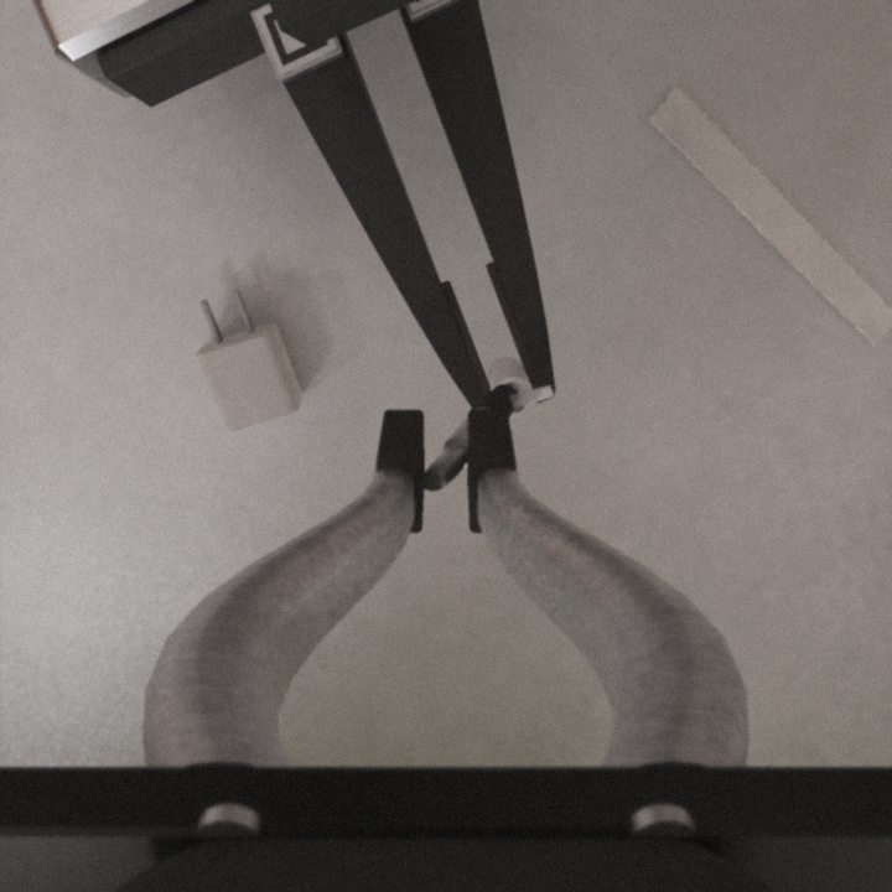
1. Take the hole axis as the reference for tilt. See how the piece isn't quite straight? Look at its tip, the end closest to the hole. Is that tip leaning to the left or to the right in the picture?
Right
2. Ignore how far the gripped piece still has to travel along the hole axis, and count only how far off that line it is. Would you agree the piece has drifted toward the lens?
Yes
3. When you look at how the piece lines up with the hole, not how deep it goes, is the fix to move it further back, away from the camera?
Yes
